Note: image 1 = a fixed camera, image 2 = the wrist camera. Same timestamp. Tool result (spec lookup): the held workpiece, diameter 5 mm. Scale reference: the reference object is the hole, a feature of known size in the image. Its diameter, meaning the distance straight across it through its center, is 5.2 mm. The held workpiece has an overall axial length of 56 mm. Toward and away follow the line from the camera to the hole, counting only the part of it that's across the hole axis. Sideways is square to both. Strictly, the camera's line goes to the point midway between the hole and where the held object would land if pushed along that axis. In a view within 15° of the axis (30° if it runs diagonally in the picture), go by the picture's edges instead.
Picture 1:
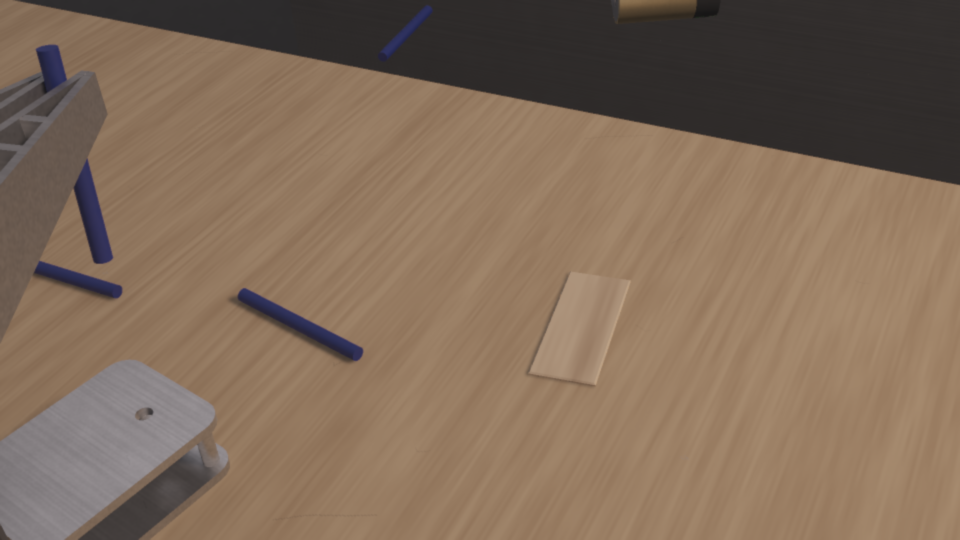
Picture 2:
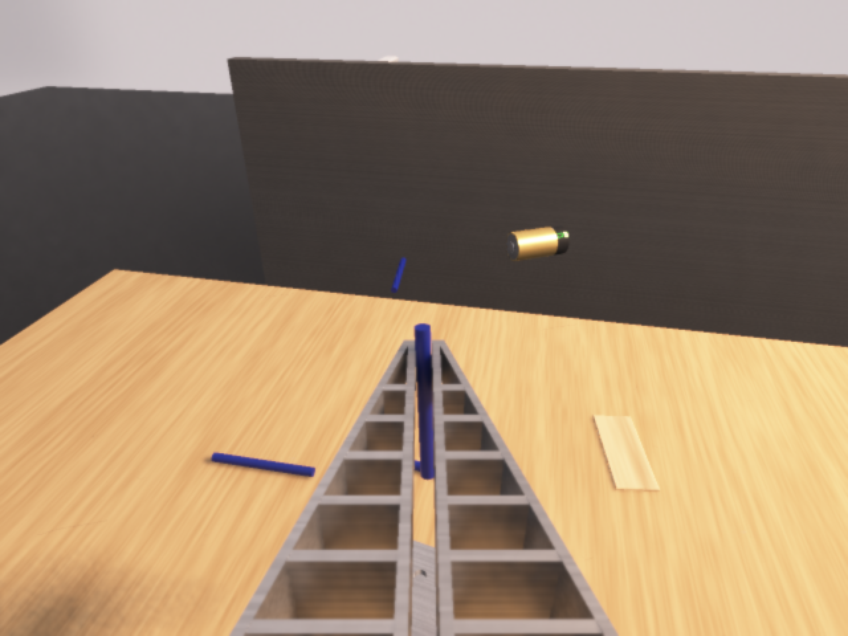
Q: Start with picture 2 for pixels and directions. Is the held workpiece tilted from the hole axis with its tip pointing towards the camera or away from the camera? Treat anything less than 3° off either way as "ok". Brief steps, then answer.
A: If it were straight, the held workpiece would be seen about 42° from end-on
It's seen about 49° from end-on
Its rear end leans 49 - 42 = 7° away from the camera, so its tip points towards the camera
=> Towards
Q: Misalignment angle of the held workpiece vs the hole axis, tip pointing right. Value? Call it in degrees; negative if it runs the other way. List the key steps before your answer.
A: Tip at (427, 474)
50 mm back along its center line: (422, 343)
If it were straight, that would be at (428, 354)
The difference has a component of 5.4 px left
At about 3.39 px/mm, that's 5.4 / 3.39 = 1.6 mm
Its rear end leans asin(1.6 / 50) = 2° that way, so its tip points right
=> 2
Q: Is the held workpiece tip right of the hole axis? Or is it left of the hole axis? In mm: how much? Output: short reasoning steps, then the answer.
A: Tip at (427, 474), hole at (420, 575)
Gap along the axis ≈ 54.6 mm
Pushed straight in, it lands at (427, 572)
Its miss has a component of 7.0 px right
Scale that way ≈ 2.57 px/mm
Offset = 7.0 / 2.57 = 2.7 mm
=> 2.7 mm right
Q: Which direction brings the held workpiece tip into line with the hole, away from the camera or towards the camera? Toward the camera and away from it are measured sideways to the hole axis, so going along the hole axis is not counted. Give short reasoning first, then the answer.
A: Picture 2: tip at (427, 474), hole at (420, 575)
Picture 1: tip at (103, 259), hole at (144, 413)
Let g be the gap along the axis, d the offset away from picture 2's camera, and s the offset to the right in picture 2
s ≈ 2.7 mm
In picture 2 it looks 30.8 mm out along the axis: 0.54 g + 0.84 d - 0.01 s = 30.8
In picture 1 it looks 40.6 mm out along the axis: 0.75 g + 0.49 d - 0.44 s = 40.6
Solving: g = 54.7 mm, d = 1.5 mm
=> Towards
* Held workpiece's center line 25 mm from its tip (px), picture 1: (79, 169)
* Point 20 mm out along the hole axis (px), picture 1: (126, 362)
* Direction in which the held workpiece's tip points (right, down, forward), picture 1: [0.05, 0.86, 0.50]
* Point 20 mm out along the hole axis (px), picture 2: (420, 543)
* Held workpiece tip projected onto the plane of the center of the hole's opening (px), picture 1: (155, 411)
